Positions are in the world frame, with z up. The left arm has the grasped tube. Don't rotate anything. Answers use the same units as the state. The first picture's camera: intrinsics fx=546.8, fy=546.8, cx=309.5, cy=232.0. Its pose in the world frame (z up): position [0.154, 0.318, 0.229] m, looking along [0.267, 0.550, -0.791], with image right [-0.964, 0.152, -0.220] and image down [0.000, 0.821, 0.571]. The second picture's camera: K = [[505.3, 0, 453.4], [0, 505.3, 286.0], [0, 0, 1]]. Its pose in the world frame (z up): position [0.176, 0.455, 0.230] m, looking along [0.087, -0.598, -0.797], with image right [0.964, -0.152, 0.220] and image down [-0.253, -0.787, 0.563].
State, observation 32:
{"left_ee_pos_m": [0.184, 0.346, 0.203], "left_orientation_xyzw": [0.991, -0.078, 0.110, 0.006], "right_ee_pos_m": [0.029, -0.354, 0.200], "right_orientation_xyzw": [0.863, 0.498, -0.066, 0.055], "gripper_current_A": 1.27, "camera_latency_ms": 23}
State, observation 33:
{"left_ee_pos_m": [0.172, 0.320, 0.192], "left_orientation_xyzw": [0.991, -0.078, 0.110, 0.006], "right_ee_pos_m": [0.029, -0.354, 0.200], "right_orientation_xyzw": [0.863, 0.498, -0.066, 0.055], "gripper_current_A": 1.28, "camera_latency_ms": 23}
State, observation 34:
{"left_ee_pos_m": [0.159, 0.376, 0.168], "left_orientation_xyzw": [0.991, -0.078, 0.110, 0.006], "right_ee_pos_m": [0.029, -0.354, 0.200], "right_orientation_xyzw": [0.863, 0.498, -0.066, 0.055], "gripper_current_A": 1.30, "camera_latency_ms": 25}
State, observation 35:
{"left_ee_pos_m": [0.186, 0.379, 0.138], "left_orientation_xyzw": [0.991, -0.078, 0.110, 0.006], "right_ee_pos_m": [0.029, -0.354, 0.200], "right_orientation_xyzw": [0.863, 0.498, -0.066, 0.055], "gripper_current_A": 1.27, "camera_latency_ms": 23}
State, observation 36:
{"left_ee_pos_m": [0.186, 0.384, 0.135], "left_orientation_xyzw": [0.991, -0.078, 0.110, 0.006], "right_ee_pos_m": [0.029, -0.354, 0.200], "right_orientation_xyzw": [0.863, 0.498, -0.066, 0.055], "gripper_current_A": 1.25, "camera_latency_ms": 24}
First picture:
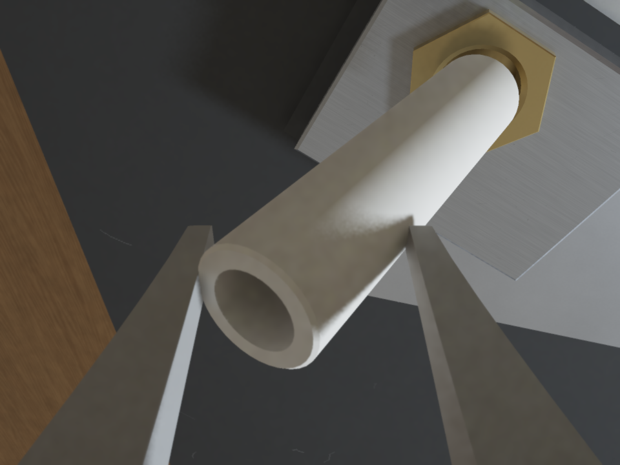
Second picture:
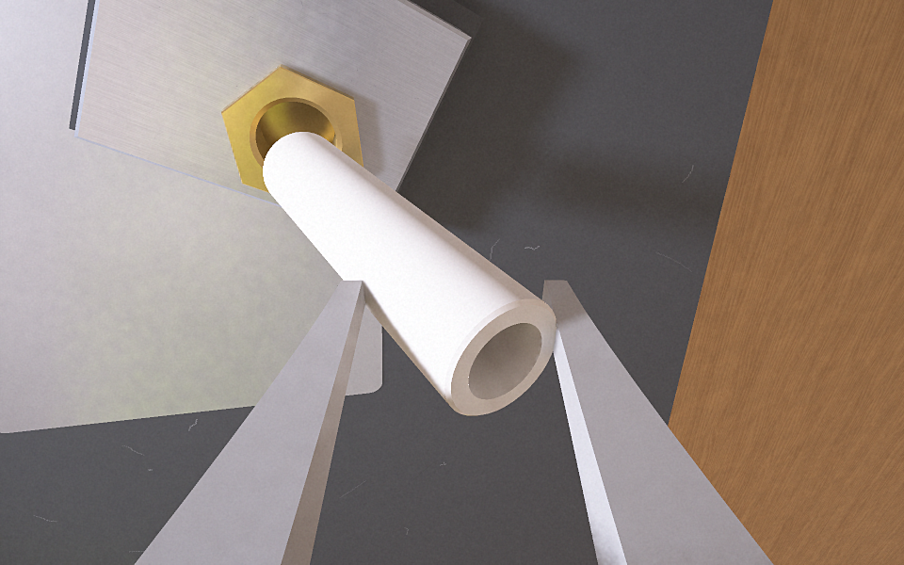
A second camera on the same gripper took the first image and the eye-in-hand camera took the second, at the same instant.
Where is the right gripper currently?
[0.029, -0.354, 0.200]
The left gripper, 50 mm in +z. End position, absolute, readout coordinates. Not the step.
[0.186, 0.384, 0.185]
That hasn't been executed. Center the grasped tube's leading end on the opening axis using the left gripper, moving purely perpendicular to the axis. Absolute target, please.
[0.185, 0.389, 0.135]
